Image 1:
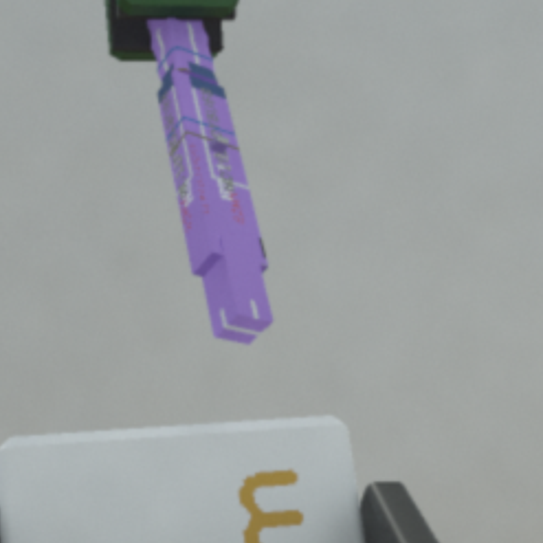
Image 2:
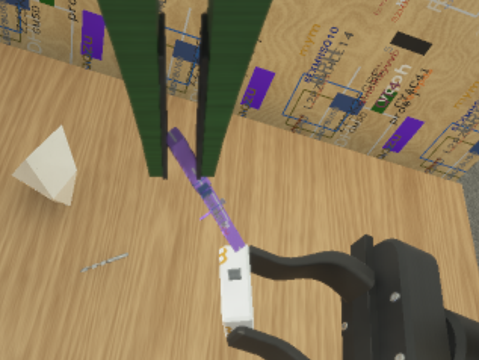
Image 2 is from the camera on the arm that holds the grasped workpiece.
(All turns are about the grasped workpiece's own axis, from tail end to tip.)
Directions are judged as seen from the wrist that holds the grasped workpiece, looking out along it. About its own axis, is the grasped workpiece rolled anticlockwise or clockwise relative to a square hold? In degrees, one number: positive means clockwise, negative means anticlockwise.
-26

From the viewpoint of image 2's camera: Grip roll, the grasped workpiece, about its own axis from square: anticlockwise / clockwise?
anticlockwise
